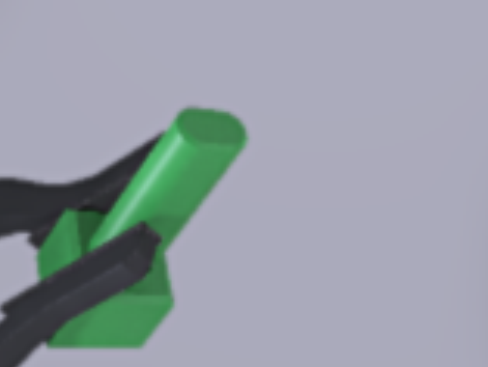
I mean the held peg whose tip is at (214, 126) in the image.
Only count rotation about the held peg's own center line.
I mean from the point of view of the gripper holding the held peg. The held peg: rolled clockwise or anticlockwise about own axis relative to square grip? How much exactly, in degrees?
Clockwise, 24.5 deg
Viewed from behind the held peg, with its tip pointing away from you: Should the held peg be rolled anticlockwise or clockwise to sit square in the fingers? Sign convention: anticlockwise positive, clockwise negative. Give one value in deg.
+24.5
